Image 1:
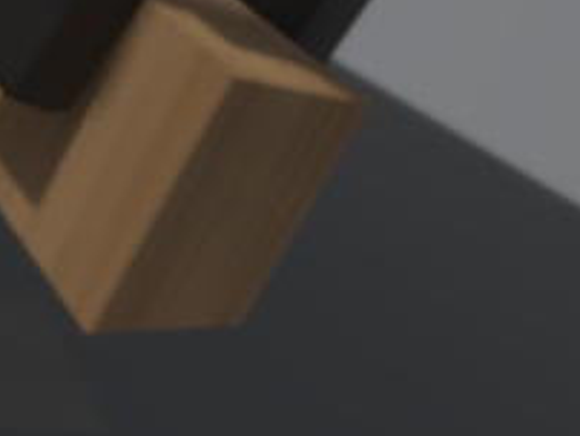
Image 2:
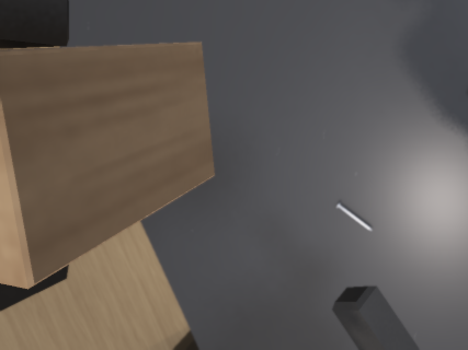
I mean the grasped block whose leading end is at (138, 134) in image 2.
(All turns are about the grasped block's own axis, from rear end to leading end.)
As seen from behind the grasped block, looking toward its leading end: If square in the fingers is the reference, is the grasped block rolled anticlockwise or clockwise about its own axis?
clockwise
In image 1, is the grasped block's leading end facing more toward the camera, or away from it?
toward
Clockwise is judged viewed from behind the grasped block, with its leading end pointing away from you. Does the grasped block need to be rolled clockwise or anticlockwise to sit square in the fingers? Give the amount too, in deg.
anticlockwise, 9 degrees
